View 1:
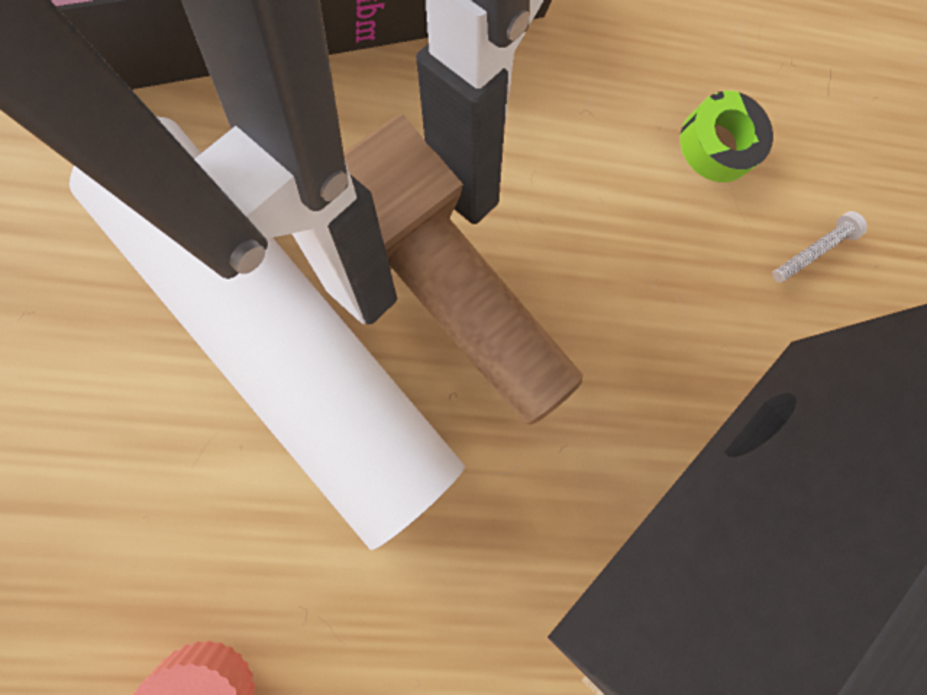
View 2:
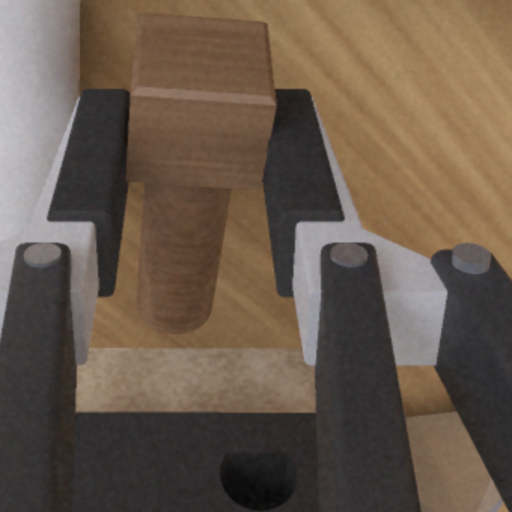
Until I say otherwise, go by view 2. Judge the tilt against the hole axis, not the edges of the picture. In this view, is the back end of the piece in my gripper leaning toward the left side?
No

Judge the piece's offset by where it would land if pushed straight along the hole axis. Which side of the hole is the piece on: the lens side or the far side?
the far side

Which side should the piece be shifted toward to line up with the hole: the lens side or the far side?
the lens side

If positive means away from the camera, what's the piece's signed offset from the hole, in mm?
+22 mm

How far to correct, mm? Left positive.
-19 mm

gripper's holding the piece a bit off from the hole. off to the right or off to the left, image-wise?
to the left

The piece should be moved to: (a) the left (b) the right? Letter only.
b
